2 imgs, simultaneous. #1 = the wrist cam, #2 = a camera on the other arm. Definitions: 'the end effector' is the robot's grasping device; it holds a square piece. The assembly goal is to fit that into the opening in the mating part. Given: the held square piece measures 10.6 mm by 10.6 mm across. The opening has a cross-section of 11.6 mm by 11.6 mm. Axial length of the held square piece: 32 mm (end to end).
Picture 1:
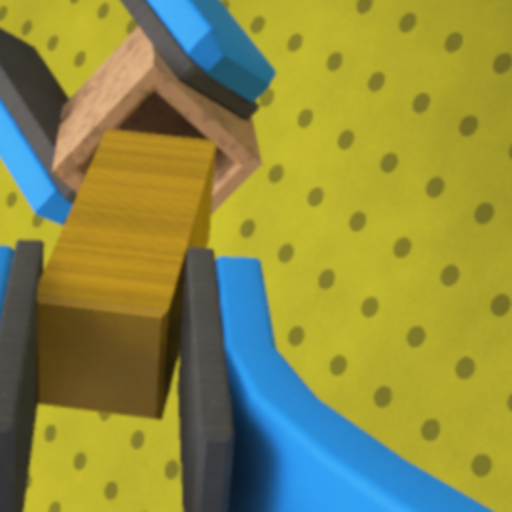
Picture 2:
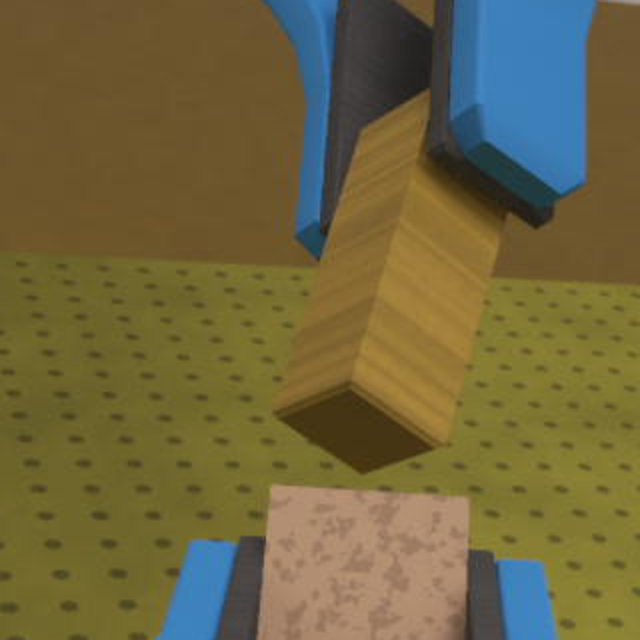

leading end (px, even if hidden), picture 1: (159, 182)
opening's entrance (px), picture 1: (157, 168)
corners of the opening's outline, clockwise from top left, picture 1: (154, 91), (236, 165), (160, 241), (77, 170)
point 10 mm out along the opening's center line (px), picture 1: (158, 203)
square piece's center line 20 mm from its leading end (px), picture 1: (123, 287)
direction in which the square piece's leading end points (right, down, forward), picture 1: [0.15, -0.54, 0.83]
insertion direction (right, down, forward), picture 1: [-0.02, -0.45, 0.89]
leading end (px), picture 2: (356, 434)
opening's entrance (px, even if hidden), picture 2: (367, 538)
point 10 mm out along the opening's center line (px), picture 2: (373, 434)
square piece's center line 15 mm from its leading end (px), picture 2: (399, 287)
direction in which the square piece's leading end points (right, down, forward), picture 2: [-0.24, 0.90, -0.36]
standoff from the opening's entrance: 9.2 mm
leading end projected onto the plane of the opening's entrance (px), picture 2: (350, 530)
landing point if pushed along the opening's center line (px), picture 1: (158, 151)
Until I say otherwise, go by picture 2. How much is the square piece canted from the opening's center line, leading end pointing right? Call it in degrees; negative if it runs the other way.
-11
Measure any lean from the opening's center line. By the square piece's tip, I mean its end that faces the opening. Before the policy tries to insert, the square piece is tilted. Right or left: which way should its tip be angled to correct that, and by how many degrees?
Right, 11 degrees
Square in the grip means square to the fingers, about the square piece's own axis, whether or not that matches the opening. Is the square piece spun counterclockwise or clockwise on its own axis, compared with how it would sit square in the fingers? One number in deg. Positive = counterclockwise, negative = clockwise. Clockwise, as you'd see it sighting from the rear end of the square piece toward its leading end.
1
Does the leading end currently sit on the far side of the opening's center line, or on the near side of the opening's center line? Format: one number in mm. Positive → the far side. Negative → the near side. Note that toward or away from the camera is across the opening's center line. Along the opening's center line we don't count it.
-1.1
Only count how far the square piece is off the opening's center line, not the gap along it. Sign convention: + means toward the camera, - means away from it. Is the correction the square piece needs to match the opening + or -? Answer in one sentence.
The correction is -.
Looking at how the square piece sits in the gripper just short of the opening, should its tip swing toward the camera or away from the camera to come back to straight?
Its tip should swing 3° toward the camera.
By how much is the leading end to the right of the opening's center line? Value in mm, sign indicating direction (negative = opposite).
-1.4
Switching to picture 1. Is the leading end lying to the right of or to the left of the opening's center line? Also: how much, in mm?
0.2 mm right
